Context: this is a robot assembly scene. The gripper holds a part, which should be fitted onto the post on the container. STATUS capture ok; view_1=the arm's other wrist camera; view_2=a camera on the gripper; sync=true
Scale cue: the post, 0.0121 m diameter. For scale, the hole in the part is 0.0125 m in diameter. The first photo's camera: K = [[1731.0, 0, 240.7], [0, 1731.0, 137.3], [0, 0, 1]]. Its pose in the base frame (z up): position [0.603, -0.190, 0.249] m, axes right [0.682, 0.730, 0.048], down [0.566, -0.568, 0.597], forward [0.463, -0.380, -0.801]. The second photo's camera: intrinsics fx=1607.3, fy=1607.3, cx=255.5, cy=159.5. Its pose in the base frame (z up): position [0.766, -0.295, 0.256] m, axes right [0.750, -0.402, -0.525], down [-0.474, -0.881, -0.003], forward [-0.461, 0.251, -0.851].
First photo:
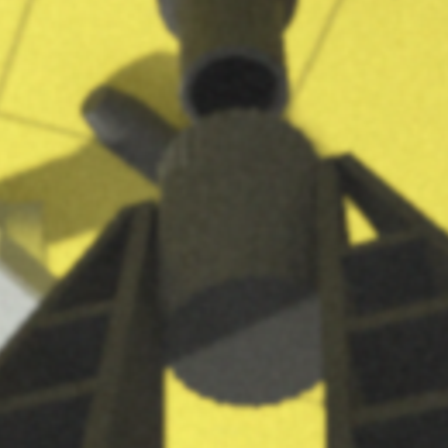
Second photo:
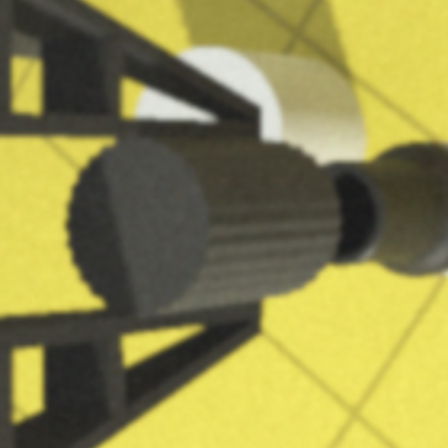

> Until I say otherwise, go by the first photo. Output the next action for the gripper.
It's lined up and straight, so push it straight on.
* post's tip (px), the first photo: (235, 93)
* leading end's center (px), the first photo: (240, 174)
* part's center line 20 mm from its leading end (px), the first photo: (250, 309)
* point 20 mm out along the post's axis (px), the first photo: (244, 211)
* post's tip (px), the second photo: (337, 213)
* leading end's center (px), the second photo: (272, 218)
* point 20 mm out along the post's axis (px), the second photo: (242, 218)
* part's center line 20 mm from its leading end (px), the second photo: (163, 224)
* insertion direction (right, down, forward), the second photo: [0.53, 0.00, 0.85]
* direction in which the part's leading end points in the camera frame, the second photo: [0.52, 0.00, 0.85]
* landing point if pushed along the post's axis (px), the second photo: (337, 214)
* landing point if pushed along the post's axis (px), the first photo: (234, 93)
